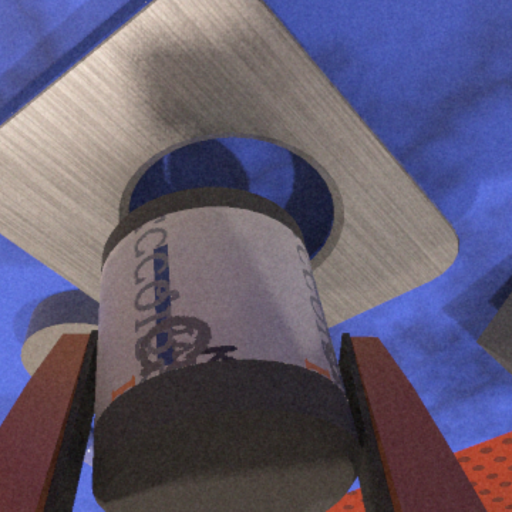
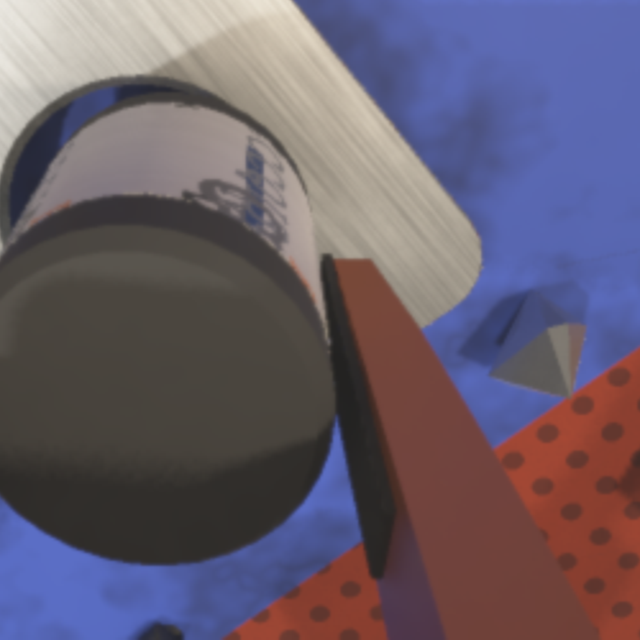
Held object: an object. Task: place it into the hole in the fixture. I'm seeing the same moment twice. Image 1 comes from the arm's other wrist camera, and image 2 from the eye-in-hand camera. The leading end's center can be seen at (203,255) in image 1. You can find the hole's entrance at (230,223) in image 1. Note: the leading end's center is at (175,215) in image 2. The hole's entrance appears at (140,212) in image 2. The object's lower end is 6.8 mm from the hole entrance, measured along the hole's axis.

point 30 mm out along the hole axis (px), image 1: (232,336)
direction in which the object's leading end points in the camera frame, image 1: [-0.09, -0.65, 0.76]
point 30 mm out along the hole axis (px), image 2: (136,312)
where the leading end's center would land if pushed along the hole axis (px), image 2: (174,196)
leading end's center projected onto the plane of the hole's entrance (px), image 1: (204,233)
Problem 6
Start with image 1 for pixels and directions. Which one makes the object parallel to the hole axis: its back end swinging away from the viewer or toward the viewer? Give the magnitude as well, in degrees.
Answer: toward, 1.5°
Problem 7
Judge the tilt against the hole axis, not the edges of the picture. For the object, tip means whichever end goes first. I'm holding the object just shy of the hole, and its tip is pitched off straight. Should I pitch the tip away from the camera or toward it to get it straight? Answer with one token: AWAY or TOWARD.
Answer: AWAY
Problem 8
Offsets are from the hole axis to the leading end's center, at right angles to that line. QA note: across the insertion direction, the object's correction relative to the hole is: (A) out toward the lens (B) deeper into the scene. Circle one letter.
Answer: A
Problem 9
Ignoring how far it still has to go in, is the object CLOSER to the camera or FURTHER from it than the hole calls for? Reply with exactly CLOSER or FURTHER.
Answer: FURTHER
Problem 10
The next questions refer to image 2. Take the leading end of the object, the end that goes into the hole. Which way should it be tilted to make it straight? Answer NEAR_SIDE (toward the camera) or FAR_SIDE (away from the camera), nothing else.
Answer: NEAR_SIDE
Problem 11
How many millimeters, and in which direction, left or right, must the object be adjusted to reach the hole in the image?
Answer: 5.9 mm, left
